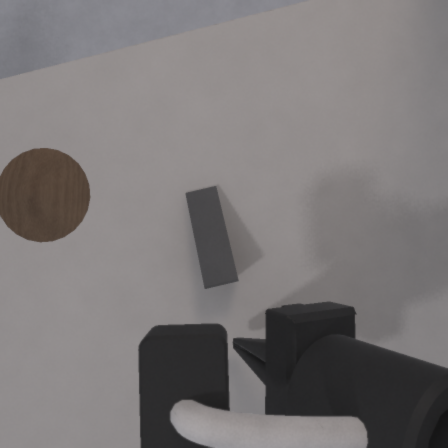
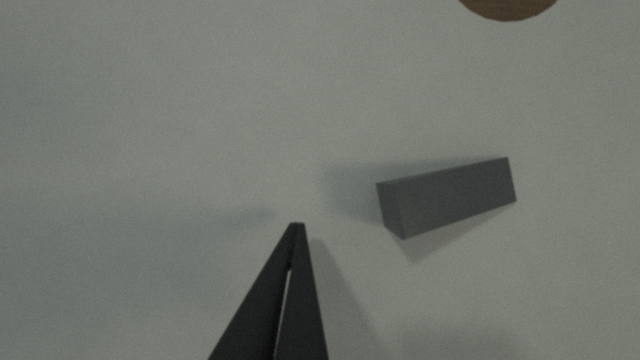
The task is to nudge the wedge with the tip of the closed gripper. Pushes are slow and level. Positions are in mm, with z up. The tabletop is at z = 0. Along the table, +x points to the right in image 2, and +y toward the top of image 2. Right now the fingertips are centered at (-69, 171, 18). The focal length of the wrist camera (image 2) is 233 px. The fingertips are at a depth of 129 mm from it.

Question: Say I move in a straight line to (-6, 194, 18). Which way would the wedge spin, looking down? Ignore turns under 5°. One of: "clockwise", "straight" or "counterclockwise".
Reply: clockwise

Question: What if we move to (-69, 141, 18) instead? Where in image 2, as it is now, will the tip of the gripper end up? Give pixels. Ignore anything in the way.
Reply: (297, 280)

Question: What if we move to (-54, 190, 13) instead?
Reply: (325, 190)

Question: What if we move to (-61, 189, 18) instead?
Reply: (312, 193)

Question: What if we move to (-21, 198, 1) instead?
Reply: (377, 177)
